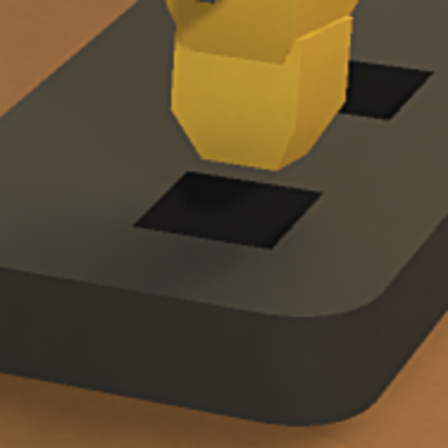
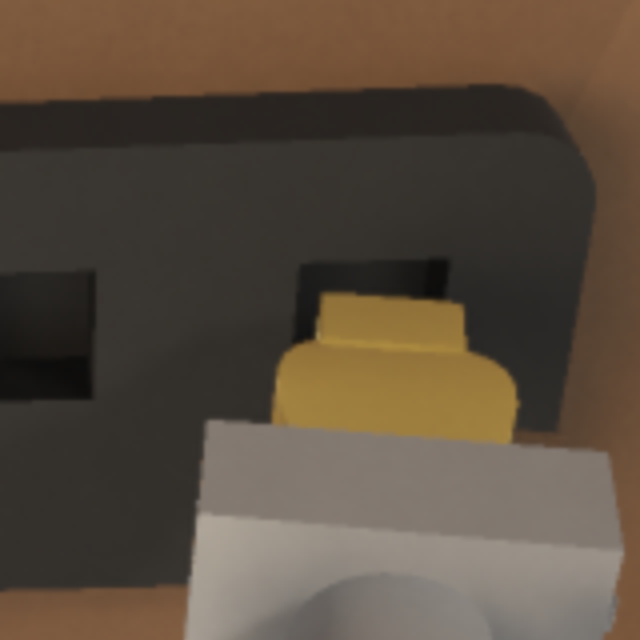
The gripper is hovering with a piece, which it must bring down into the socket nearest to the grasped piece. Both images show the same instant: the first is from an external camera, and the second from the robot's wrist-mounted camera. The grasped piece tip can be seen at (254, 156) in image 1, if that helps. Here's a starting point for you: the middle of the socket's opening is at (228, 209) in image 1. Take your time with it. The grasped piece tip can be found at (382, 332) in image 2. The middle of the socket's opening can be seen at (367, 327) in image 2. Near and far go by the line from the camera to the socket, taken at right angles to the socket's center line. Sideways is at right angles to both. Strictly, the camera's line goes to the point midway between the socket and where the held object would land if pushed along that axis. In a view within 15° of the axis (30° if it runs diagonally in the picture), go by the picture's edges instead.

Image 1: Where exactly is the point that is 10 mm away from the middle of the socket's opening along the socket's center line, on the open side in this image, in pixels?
(230, 64)

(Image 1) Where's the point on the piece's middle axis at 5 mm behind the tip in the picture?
(260, 79)

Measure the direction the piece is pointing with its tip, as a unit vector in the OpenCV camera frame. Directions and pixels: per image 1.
[-0.03, 0.92, 0.40]

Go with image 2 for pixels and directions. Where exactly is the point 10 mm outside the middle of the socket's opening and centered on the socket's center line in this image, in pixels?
(394, 404)

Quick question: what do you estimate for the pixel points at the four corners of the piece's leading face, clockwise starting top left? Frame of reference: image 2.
(346, 294), (429, 300), (417, 370), (336, 364)

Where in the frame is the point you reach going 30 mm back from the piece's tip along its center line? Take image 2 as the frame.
(387, 605)

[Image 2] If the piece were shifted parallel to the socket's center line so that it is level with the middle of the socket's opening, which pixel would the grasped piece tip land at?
(371, 302)

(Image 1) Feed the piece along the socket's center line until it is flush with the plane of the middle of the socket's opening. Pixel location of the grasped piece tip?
(253, 213)

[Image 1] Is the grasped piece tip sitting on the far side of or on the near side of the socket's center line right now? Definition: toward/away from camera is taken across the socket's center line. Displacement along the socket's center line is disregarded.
near side

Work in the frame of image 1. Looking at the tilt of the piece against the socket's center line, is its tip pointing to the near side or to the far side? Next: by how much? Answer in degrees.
near side, 8.7 deg

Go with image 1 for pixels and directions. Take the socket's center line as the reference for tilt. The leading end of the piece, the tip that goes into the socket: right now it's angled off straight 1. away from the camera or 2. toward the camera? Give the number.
2

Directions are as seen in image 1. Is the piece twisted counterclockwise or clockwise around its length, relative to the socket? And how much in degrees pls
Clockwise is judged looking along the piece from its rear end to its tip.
clockwise, 1.9 deg

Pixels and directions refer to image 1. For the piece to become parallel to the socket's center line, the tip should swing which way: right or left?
right

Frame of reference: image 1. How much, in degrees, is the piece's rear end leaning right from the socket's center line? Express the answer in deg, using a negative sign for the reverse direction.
3.0
